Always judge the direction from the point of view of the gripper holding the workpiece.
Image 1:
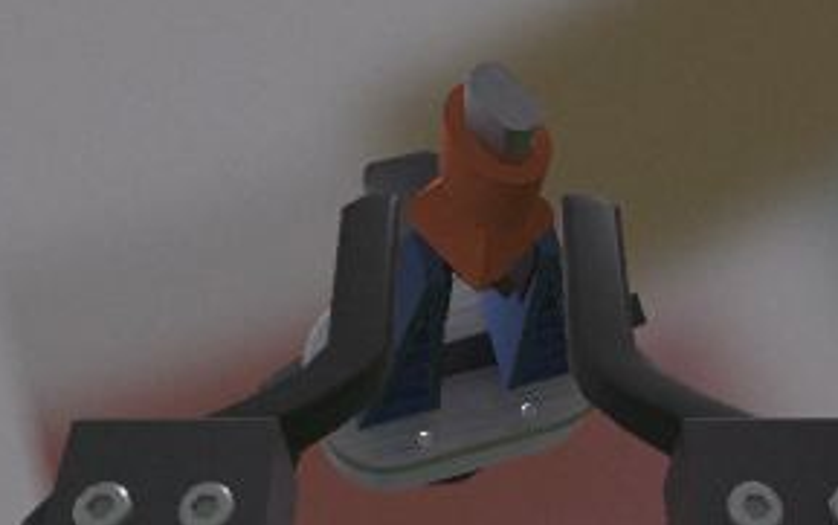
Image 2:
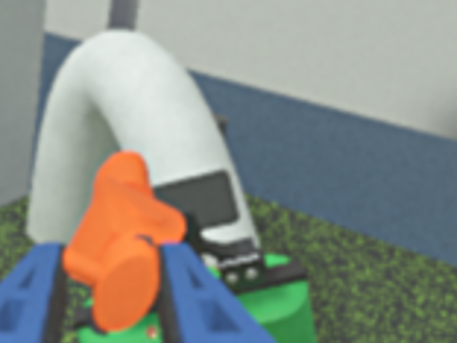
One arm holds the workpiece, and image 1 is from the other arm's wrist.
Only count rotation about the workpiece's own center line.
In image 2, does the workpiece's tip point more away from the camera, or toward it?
away

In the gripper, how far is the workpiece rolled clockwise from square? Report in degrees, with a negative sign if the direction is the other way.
+27
